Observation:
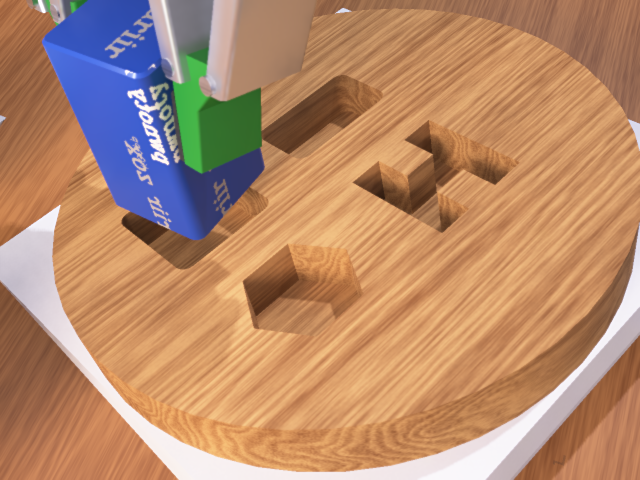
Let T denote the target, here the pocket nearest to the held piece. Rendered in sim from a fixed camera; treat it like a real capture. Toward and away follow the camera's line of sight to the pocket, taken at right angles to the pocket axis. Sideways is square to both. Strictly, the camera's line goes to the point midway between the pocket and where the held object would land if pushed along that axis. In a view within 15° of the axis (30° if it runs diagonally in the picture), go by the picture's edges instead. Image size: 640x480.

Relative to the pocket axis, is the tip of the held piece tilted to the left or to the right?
left
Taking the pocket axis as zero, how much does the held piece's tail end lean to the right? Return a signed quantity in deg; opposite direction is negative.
2
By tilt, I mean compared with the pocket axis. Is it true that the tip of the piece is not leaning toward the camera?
Yes
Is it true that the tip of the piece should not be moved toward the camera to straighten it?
No
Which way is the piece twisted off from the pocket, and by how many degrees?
Counterclockwise, 13°
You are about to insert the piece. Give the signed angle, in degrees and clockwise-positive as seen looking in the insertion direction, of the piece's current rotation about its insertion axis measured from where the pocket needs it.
-13°
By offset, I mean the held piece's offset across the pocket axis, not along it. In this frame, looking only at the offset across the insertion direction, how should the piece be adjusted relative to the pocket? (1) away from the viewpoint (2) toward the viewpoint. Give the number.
2
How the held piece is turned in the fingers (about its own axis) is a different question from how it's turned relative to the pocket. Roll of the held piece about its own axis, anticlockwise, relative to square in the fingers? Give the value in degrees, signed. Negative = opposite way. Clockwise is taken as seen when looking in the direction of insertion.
13
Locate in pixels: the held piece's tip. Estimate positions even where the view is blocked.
(190, 185)
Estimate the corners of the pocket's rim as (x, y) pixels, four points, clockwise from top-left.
(116, 220), (203, 157), (273, 202), (183, 273)
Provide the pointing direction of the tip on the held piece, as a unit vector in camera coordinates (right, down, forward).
[0.11, 0.63, 0.77]
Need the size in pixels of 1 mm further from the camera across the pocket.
2.1
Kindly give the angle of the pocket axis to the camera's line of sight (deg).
49
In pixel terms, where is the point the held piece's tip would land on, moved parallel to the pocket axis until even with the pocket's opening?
(199, 205)
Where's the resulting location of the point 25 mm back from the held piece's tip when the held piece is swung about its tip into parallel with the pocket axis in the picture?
(165, 121)
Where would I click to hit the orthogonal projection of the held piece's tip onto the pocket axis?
(185, 191)
